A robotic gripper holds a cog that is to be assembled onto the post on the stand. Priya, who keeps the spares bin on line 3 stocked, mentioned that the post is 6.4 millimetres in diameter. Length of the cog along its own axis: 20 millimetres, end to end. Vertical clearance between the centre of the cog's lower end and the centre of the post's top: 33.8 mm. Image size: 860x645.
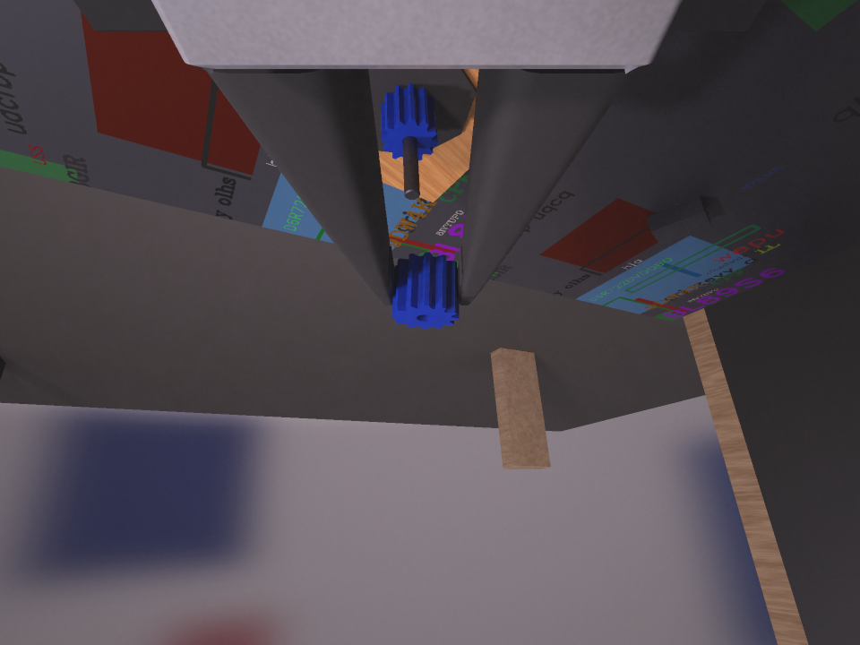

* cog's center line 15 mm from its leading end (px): (425, 304)
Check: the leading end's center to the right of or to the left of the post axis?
right
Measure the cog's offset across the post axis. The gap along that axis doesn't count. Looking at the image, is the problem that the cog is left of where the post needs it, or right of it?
It's right of it.
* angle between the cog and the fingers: 93.1°
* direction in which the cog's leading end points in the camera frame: [0.02, -0.94, 0.34]
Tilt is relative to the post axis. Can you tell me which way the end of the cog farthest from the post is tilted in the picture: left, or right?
Left
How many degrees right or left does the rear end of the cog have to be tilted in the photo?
4.2° right.
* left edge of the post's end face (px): (405, 195)
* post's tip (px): (412, 195)
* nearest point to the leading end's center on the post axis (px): (415, 268)
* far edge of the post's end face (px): (412, 199)
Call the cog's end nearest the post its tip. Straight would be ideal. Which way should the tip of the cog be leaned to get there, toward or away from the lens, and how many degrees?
Away from the lens, 2.8°
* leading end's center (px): (426, 267)
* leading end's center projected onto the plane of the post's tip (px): (422, 195)
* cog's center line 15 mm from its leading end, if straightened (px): (428, 303)
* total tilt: 5.1°
